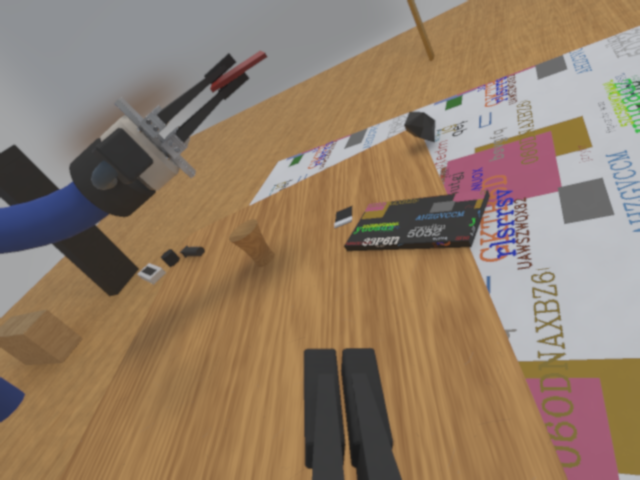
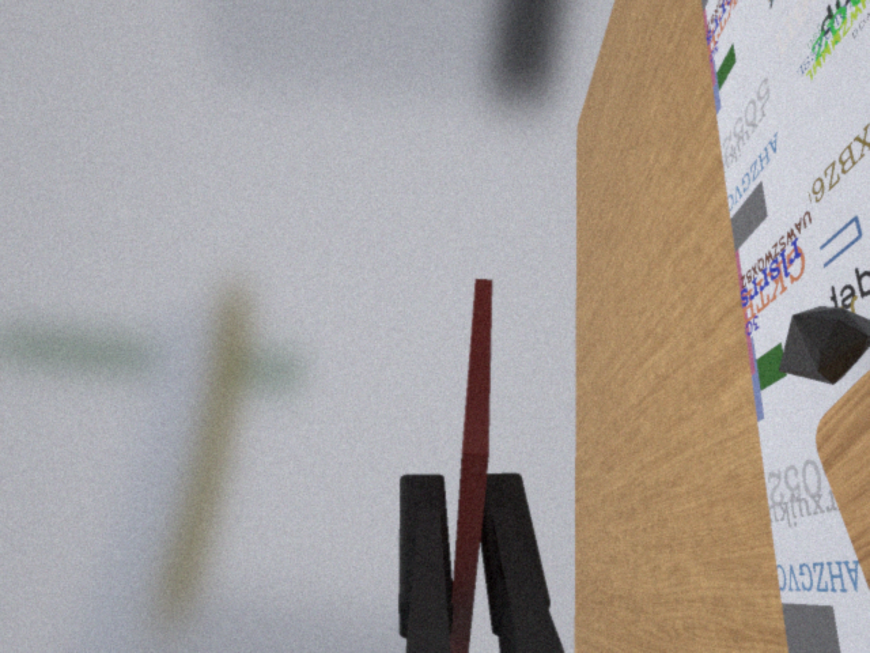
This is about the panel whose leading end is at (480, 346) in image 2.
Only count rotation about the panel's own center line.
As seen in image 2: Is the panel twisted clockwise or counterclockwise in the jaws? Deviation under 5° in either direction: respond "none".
clockwise

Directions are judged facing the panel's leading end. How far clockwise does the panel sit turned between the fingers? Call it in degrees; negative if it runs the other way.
8.1

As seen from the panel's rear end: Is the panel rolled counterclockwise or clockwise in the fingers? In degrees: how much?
counterclockwise, 8.1°
